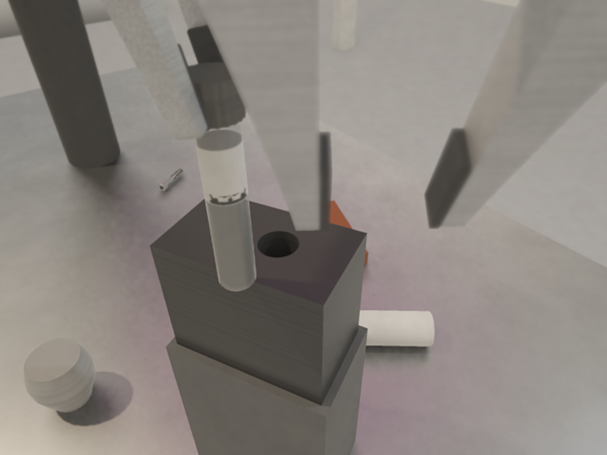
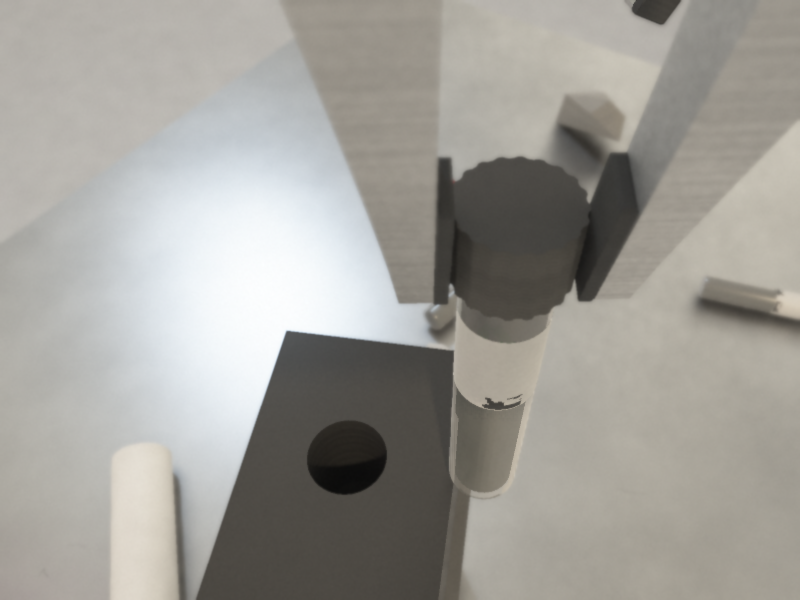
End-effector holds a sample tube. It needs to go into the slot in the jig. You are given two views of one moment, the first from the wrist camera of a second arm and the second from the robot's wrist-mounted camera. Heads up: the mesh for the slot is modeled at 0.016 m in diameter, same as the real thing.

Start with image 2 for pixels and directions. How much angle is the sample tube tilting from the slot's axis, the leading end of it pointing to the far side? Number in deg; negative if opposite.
0
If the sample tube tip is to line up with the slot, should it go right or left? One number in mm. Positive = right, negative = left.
-25.8
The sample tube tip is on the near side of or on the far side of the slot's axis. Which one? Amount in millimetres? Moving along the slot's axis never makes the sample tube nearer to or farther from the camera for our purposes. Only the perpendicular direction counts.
near side, 6.1 mm
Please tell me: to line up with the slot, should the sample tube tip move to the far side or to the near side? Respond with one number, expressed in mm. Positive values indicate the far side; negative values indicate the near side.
6.1
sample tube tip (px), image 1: (237, 279)
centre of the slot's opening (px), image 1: (278, 243)
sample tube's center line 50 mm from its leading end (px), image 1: (219, 142)
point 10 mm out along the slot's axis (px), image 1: (277, 222)
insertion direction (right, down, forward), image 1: [0.01, 0.79, 0.61]
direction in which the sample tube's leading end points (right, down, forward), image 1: [0.01, 0.79, 0.61]
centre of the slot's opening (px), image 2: (346, 456)
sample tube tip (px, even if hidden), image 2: (481, 469)
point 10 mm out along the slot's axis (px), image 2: (341, 432)
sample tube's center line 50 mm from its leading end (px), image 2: (504, 307)
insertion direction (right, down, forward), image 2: [0.03, 0.62, 0.79]
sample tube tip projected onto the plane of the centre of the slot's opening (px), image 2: (480, 479)
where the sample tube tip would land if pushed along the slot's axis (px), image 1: (239, 288)
